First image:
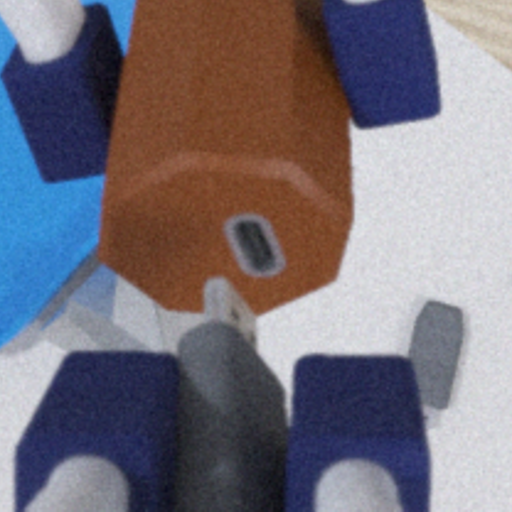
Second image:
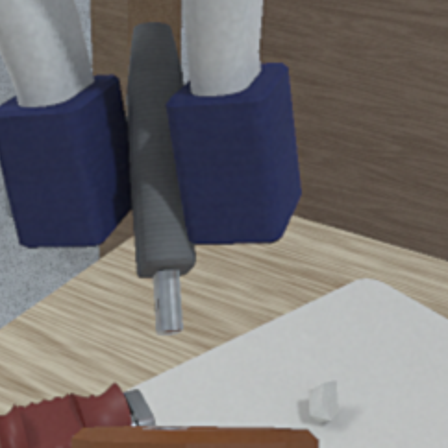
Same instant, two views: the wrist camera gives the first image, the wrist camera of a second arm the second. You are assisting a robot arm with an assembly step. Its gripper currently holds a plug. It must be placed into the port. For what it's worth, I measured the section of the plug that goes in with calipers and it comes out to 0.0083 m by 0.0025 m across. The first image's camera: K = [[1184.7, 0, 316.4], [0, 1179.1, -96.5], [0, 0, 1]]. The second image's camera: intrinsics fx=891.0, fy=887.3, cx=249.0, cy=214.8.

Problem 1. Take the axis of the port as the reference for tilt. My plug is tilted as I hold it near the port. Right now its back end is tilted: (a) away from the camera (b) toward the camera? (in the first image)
b

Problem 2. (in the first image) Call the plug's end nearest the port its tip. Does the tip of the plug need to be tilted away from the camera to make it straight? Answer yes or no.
no
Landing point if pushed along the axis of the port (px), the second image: (167, 429)
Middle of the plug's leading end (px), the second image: (169, 333)

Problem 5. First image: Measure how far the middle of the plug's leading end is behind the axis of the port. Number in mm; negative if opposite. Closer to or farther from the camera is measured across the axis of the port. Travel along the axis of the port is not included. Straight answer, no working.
-5.1

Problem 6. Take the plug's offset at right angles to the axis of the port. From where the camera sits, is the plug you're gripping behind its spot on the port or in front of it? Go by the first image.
In front
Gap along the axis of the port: 10.4 mm
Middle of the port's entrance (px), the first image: (255, 246)

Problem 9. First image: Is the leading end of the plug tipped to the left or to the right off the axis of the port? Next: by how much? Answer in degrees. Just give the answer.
4° left

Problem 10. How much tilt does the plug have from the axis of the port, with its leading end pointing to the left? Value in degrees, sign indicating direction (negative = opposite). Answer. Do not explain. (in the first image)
4
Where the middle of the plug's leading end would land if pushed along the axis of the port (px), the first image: (235, 214)
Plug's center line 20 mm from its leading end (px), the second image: (158, 161)

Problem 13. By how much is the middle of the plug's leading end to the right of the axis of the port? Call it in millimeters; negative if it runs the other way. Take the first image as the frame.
-2.2

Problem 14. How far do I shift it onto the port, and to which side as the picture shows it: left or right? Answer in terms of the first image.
2.2 mm to the right
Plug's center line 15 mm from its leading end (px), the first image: (234, 446)
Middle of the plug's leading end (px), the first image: (231, 302)

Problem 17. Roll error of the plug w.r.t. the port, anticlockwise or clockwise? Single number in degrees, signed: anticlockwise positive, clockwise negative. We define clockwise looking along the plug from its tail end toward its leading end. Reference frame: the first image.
11

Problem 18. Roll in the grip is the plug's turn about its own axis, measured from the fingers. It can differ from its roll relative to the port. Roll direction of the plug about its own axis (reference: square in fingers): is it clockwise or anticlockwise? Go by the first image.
Anticlockwise
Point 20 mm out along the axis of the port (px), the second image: (171, 258)
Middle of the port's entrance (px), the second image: (166, 428)
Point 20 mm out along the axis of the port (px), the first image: (248, 426)

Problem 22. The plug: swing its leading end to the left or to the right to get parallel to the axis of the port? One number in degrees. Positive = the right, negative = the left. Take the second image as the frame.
-5

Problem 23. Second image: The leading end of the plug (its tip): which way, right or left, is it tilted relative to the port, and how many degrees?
Right, 5°
